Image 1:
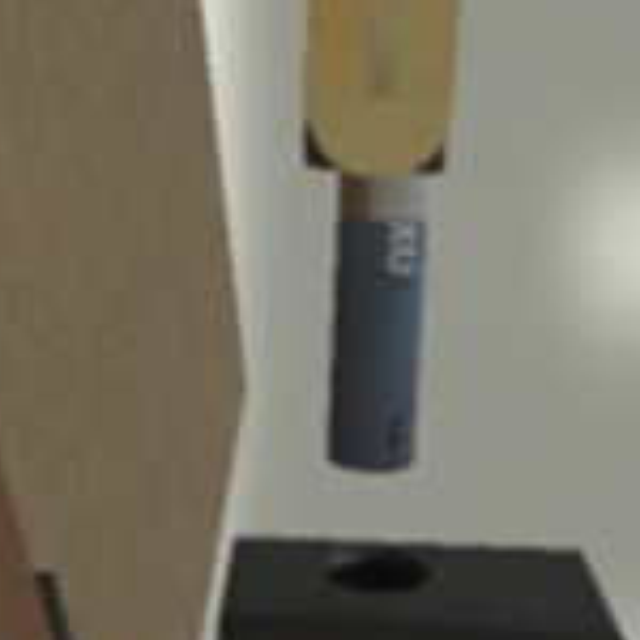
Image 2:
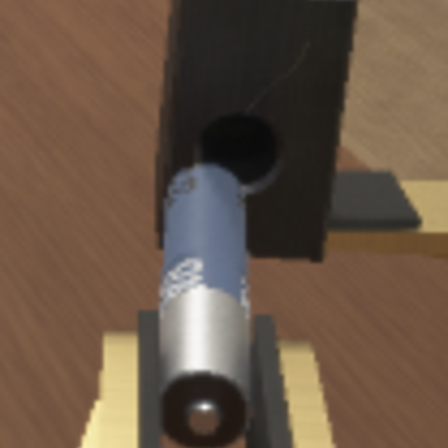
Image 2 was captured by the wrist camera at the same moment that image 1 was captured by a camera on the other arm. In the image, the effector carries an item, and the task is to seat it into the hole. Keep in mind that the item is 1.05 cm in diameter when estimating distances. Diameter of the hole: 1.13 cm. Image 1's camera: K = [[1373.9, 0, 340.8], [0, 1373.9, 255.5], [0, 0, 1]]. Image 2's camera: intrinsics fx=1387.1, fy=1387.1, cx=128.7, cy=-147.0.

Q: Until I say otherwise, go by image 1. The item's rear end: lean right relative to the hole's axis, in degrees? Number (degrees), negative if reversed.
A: 0

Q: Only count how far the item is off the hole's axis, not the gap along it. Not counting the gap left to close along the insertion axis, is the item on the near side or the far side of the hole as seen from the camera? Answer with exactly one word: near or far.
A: far

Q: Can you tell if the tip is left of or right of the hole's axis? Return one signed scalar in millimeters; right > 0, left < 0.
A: -1.3

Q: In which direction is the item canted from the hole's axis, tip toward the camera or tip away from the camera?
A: Toward

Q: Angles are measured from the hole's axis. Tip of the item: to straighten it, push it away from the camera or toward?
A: Away
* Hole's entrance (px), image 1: (375, 570)
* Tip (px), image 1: (370, 462)
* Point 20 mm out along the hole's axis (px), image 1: (384, 400)
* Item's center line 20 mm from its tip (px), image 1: (378, 293)
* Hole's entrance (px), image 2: (239, 154)
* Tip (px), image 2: (205, 198)
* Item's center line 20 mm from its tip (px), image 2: (204, 282)
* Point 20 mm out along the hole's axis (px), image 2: (249, 230)
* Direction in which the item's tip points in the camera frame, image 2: [0.06, -0.28, 0.96]
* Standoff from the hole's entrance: 11.1 mm
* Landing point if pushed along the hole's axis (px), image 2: (202, 158)
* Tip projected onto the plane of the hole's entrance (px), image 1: (365, 553)
